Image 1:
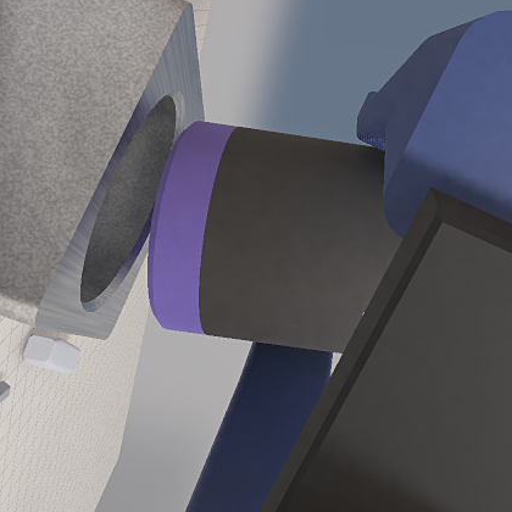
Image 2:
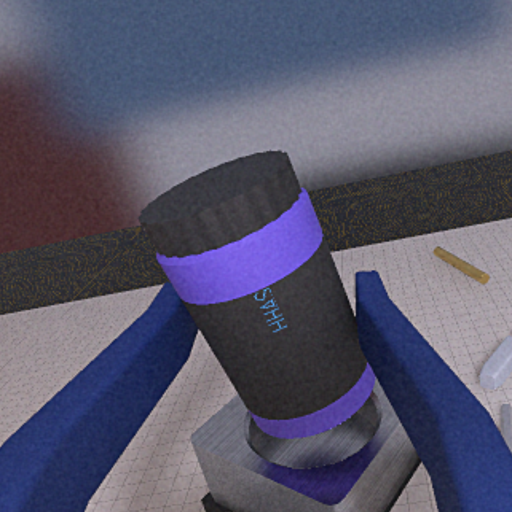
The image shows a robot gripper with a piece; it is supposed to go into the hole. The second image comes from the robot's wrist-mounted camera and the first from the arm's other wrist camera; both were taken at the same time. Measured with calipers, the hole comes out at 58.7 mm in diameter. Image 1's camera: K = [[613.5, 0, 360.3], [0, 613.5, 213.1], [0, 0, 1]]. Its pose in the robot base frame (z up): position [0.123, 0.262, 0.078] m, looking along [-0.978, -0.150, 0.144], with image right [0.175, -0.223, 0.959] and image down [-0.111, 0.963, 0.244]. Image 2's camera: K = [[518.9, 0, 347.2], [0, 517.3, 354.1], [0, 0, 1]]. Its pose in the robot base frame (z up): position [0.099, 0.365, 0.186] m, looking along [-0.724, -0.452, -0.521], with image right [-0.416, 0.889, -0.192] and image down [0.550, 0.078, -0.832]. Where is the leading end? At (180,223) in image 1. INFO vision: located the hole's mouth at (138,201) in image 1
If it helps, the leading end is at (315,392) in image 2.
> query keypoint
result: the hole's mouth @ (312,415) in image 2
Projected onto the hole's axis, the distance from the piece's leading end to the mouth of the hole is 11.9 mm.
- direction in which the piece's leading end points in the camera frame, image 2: [0.32, 0.77, 0.56]
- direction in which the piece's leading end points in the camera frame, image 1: [-0.99, -0.14, -0.04]
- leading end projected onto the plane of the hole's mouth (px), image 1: (137,208)
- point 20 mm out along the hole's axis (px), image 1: (209,227)
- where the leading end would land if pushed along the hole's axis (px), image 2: (318,412)
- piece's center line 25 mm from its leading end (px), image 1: (270,236)

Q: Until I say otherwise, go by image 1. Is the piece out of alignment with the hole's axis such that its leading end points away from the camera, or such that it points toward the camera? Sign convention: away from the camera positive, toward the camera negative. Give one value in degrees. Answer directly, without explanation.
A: 5

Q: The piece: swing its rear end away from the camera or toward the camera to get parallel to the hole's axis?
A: away

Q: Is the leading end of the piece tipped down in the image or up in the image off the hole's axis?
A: down

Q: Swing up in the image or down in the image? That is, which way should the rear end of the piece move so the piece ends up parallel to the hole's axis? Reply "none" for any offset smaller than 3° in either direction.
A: down
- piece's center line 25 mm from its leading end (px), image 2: (293,349)
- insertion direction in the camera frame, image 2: [0.09, 0.81, 0.58]
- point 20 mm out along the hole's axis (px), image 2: (306,381)

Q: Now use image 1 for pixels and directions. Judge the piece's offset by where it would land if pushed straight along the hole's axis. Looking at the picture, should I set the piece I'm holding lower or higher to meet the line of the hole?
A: higher

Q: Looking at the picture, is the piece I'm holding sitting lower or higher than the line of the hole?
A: lower
